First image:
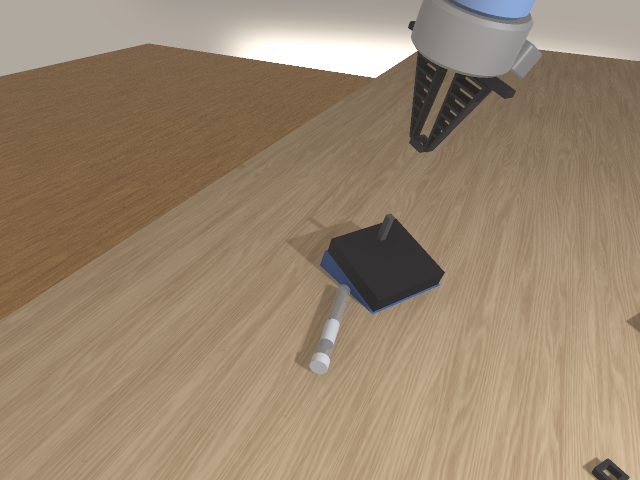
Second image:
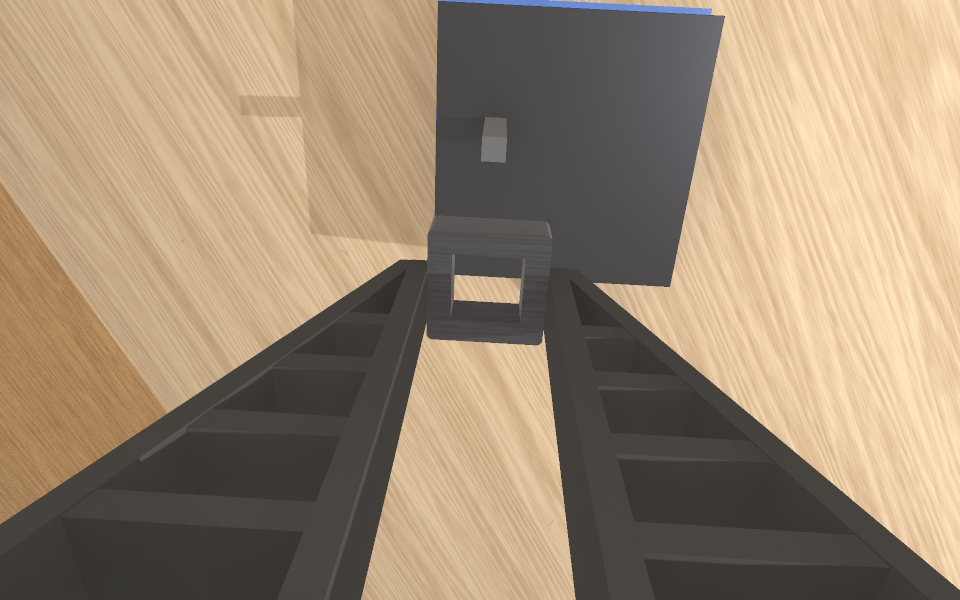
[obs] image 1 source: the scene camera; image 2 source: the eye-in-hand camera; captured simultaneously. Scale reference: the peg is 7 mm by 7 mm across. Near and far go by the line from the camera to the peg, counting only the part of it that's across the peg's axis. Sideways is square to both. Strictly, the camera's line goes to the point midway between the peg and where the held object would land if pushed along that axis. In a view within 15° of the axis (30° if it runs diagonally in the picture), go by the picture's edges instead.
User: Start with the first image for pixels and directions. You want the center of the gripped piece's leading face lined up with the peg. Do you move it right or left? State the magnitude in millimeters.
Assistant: left, 0.6 mm
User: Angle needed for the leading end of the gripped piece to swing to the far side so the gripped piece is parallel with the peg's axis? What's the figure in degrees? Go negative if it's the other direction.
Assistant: 0
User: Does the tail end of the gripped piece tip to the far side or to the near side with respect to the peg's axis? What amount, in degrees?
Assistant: 0 degrees
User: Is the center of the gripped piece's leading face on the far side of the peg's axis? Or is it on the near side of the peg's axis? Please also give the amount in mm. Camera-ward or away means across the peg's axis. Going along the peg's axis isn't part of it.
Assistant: far side, 0.5 mm
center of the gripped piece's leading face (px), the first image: [420, 146]
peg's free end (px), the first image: [390, 216]
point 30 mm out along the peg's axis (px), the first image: [399, 194]
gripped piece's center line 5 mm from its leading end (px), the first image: [422, 142]
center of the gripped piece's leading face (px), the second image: [488, 271]
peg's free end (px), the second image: [493, 149]
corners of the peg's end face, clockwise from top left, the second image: [482, 136], [507, 137], [505, 162], [481, 161]
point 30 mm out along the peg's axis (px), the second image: [492, 176]
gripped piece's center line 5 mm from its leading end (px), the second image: [487, 285]
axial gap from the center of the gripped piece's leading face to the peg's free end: 89.6 mm
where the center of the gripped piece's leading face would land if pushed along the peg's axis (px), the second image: [494, 146]
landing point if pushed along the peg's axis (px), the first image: [391, 216]
